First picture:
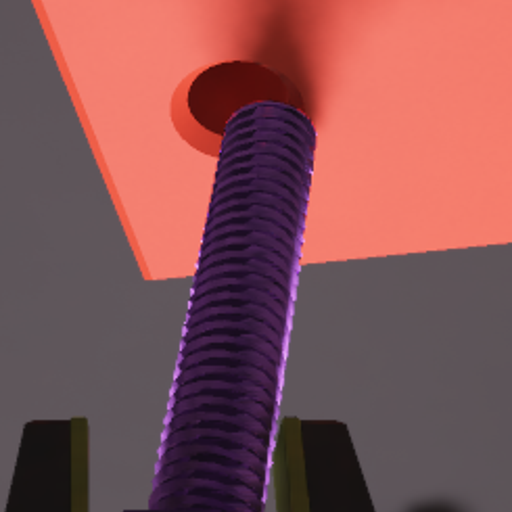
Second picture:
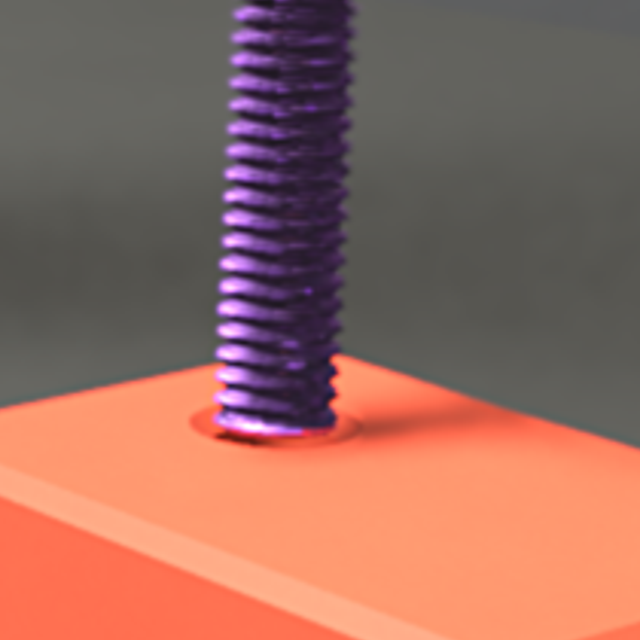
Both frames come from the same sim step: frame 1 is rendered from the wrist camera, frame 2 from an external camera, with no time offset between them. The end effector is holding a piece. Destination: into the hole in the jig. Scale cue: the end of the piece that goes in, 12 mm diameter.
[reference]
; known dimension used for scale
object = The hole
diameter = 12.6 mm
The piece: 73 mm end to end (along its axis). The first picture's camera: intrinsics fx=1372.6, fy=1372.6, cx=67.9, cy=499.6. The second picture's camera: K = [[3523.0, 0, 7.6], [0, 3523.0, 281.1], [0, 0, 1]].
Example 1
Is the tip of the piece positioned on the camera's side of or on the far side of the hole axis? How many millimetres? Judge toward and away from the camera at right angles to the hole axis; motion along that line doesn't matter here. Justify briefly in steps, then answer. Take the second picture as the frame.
The second picture: tip at (275, 426), hole at (275, 423)
The first picture: tip at (270, 135), hole at (236, 112)
Let g be the gap along the axis, d the offset away from the second picture's camera, and s the offset to the right in the second picture
s ≈ 0.0 mm
In the second picture it looks -0.2 mm out along the axis: 0.96 g + 0.28 d = -0.2
In the first picture it looks 4.4 mm across the axis (right is positive): -0.9 d + 0.45 s = 4.4
Solving: g = 1.2 mm, d = -4.9 mm
Answer: 4.9 mm to the camera's side
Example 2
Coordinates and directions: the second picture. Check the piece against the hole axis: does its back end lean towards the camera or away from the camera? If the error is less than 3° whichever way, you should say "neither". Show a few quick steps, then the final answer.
If it were straight, the piece would be seen about 74° from end-on
It's seen about 78° from end-on
Its back end leans 78 - 74 = 4° away from the camera, so its tip points towards the camera
Answer: away
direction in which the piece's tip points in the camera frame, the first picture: [0.20, -0.82, 0.54]
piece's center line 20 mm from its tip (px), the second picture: (286, 216)
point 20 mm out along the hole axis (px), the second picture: (281, 219)
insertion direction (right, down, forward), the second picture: [-0.01, 0.97, 0.24]
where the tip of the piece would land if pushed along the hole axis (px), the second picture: (275, 438)
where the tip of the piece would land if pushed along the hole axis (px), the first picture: (270, 128)
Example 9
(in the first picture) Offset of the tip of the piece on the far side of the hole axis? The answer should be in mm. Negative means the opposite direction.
2.3
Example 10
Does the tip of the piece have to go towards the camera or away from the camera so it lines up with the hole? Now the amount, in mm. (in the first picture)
2.3 mm towards
